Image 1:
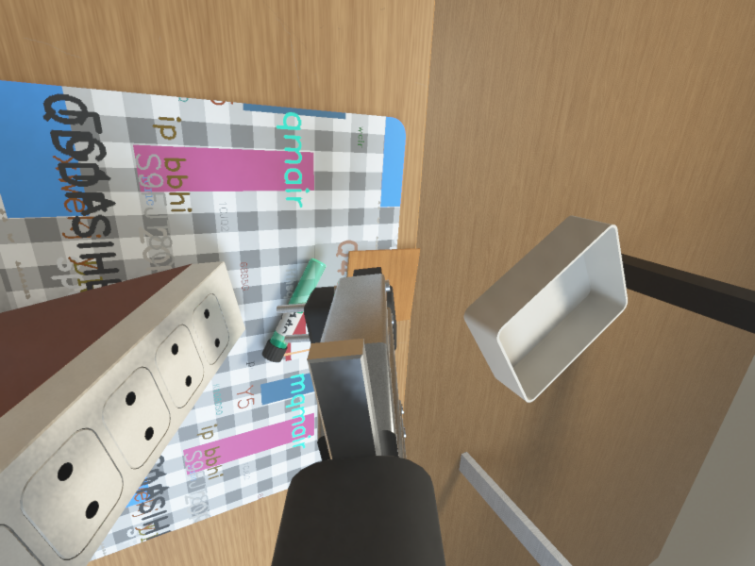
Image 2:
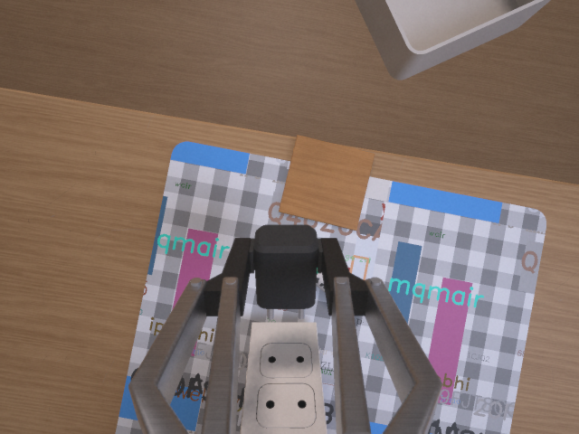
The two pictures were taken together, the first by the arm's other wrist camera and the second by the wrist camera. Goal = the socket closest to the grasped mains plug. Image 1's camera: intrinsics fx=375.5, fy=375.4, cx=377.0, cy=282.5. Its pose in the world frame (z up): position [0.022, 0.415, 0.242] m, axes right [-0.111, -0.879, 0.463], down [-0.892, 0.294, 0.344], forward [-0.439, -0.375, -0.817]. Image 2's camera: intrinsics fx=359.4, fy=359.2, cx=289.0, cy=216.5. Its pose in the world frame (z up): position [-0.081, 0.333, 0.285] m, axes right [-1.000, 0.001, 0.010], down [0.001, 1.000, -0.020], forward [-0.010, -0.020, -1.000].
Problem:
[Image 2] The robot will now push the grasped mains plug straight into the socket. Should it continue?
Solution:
Yes. It's lined up and straight, so slide it straight in.
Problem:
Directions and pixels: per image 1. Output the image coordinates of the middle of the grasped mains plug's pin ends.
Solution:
(281, 324)
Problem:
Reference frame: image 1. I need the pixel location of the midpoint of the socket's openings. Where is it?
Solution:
(212, 328)
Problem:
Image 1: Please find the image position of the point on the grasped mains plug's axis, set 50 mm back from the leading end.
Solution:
(373, 318)
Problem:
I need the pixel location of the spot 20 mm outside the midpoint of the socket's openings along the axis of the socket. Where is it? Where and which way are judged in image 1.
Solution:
(246, 326)
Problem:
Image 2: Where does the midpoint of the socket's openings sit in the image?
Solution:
(286, 359)
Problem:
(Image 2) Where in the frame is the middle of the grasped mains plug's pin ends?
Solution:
(286, 317)
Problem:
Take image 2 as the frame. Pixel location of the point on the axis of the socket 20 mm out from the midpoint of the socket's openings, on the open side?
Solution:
(286, 338)
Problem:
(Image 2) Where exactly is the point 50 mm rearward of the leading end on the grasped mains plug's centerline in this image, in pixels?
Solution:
(286, 251)
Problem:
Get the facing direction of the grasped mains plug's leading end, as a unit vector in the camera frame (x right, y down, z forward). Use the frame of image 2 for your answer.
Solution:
[0.00, 0.86, 0.50]
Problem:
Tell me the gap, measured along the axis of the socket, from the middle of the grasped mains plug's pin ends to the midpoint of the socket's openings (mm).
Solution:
39.7 mm
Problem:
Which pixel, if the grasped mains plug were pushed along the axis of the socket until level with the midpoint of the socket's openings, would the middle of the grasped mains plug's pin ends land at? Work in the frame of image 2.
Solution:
(286, 360)
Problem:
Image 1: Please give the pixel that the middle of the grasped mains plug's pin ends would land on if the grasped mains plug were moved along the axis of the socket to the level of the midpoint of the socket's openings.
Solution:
(211, 328)
